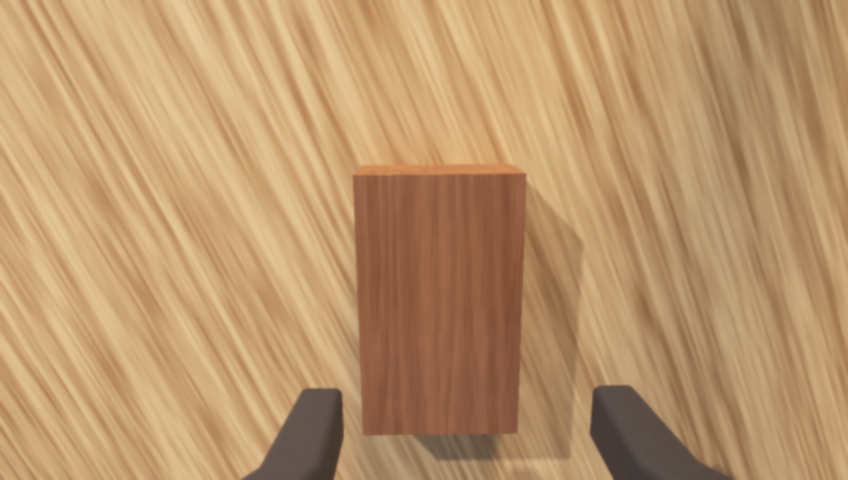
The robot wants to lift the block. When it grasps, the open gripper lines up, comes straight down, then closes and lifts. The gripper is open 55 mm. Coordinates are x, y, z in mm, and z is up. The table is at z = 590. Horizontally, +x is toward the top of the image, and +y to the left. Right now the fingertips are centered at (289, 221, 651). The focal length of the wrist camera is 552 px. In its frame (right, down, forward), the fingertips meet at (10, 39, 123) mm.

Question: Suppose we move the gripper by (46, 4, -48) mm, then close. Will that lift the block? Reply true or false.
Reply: true
